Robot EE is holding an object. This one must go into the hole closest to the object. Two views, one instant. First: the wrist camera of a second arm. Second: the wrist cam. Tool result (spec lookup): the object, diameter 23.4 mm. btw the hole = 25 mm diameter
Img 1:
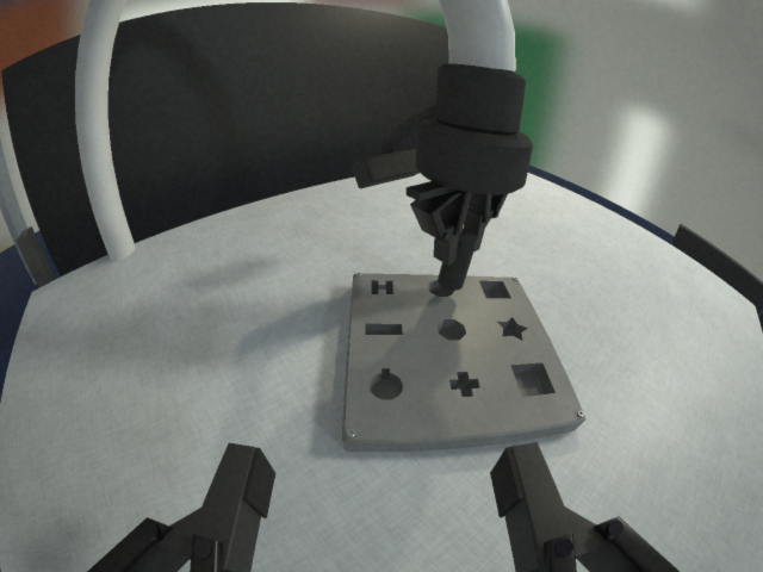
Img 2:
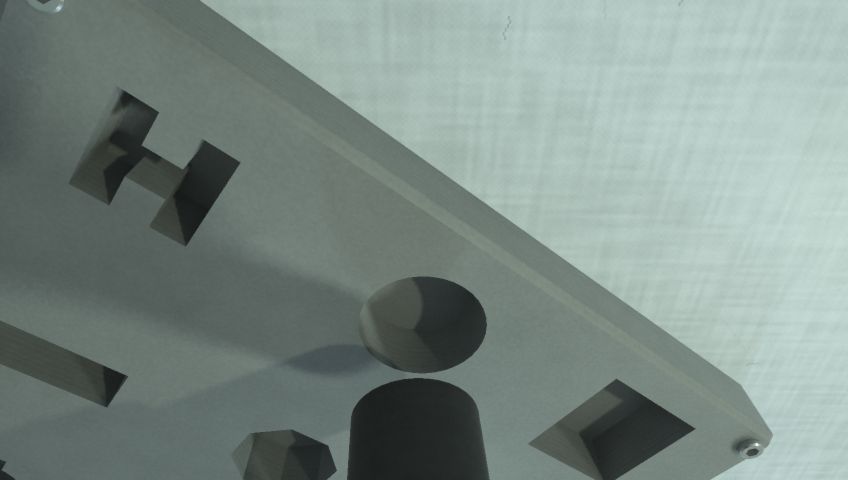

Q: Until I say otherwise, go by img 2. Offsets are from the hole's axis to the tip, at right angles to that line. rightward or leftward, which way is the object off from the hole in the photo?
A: leftward
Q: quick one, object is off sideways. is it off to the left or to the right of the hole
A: to the left
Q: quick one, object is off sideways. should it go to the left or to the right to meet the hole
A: to the right
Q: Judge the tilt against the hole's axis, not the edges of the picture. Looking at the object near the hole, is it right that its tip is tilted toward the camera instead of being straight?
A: Yes
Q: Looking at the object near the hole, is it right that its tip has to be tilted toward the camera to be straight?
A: No
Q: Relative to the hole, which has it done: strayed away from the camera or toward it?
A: away
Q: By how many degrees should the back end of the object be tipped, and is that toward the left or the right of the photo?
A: 2°, toward the left.
